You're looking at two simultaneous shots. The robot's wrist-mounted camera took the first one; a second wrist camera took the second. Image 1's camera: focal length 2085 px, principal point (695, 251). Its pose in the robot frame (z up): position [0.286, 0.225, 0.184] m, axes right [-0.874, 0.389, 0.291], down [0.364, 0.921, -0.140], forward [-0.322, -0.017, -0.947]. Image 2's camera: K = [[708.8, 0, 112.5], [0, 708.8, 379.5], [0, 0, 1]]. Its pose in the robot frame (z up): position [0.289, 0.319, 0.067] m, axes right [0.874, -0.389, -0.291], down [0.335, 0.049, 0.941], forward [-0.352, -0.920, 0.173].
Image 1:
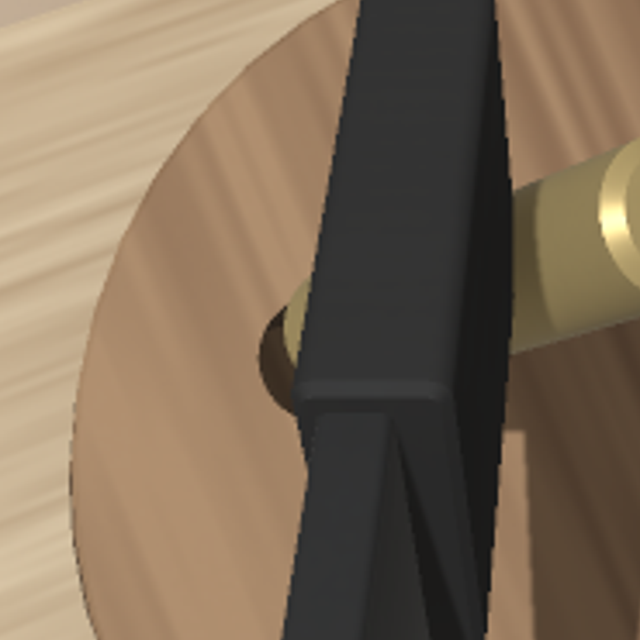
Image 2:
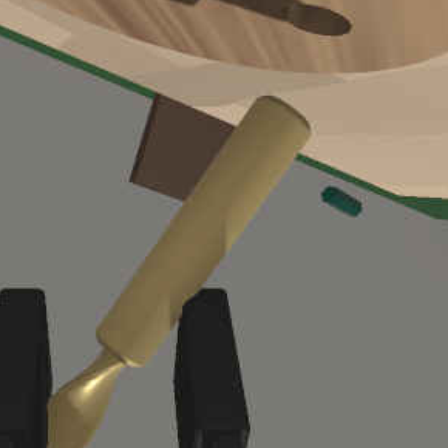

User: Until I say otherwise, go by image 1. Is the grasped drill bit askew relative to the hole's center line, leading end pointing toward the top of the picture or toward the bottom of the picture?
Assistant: down
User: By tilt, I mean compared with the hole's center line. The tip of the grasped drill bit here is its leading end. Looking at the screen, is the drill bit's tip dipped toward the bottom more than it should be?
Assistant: Yes
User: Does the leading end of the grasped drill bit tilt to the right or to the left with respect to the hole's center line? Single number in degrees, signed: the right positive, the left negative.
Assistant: -18
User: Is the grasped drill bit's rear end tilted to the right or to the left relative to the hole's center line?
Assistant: right
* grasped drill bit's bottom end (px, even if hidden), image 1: (341, 334)
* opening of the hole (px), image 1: (325, 358)
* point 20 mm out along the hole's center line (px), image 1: (363, 329)
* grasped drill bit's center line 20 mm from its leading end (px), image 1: (484, 283)
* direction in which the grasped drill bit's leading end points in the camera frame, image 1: [-0.57, 0.18, 0.80]
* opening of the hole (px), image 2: (315, 20)
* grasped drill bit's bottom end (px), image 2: (287, 111)
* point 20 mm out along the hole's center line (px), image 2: (266, 168)
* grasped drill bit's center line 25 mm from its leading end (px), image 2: (180, 262)
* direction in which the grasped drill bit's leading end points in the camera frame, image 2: [0.57, -0.80, -0.21]
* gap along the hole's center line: 11.9 mm
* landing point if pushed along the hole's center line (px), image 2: (317, 22)
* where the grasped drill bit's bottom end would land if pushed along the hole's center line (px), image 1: (320, 350)
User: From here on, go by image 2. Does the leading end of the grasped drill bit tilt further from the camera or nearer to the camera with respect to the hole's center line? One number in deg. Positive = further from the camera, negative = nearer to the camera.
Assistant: -1
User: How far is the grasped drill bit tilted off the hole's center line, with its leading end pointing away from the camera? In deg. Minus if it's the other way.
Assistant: -1
